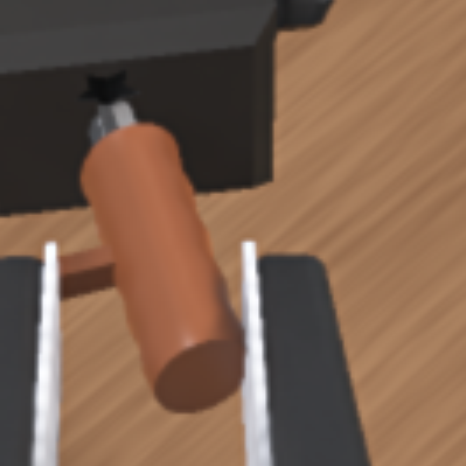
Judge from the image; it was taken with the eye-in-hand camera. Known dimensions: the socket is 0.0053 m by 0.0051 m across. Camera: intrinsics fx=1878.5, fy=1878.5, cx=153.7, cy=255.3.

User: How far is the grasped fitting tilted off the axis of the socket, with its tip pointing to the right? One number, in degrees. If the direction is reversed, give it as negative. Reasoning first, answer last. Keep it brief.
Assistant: Tip at [110, 112]
20 mm back along its center line: [178, 308]
If it were straight, that would be at [135, 309]
The difference has a component of 42.8 px to the right
At about 12.69 px/mm, that's 42.8 / 12.69 = 3.4 mm
Its rear end leans asin(3.4 / 20) = 10° that way, so its tip points to the left
=> -10
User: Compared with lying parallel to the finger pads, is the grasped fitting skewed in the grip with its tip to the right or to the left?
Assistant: Left
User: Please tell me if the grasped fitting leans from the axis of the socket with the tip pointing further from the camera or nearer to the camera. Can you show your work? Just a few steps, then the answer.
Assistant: If it were straight, the grasped fitting would be seen about 51° from end-on
It's seen about 55° from end-on
Its rear end leans 55 - 51 = 4° further from the camera, so its tip points nearer to the camera
=> Nearer
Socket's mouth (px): [107, 90]
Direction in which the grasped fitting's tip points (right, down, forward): [-0.28, -0.81, 0.51]
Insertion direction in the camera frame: [-0.11, -0.82, 0.57]
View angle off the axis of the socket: 50°
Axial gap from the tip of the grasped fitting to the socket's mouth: 2.7 mm
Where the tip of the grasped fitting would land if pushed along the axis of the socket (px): [107, 88]
